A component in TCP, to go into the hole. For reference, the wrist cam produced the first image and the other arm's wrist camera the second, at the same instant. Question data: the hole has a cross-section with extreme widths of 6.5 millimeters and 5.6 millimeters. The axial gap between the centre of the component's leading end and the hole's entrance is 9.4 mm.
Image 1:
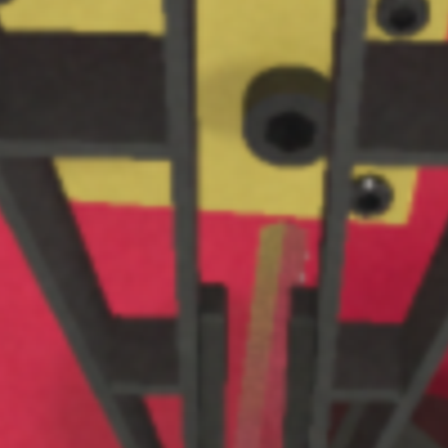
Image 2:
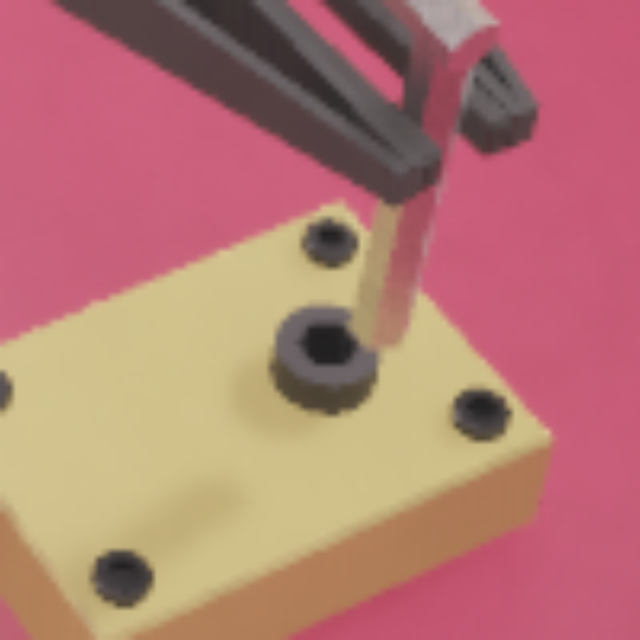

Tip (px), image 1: (284, 235)
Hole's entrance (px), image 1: (290, 131)
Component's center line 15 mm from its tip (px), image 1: (272, 344)
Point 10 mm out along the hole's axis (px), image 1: (289, 195)
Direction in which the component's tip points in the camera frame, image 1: [0.10, -0.90, 0.43]
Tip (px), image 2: (378, 329)
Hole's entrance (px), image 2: (328, 344)
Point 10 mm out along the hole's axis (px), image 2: (339, 281)
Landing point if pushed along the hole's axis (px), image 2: (367, 388)
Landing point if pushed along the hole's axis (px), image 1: (285, 176)
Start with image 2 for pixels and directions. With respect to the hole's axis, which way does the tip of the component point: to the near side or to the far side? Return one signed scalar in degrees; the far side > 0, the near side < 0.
7
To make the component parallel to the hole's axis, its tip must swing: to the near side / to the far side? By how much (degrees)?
7° to the near side
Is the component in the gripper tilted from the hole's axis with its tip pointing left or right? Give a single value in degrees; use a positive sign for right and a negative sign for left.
-1
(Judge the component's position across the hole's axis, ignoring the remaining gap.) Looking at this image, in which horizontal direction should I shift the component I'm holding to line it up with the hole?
To the left.
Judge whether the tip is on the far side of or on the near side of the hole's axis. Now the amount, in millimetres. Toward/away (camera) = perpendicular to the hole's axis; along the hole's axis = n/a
4.8 mm to the near side
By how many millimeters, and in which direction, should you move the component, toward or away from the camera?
4.8 mm away from the camera
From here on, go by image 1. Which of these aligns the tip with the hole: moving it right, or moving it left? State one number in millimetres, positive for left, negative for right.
-0.5
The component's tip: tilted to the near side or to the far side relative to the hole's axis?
Near side
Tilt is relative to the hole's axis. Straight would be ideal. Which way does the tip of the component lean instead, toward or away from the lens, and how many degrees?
Toward the lens, 6°
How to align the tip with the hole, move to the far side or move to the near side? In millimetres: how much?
6.7 mm to the near side
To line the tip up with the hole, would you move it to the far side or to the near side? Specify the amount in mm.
6.7 mm to the near side
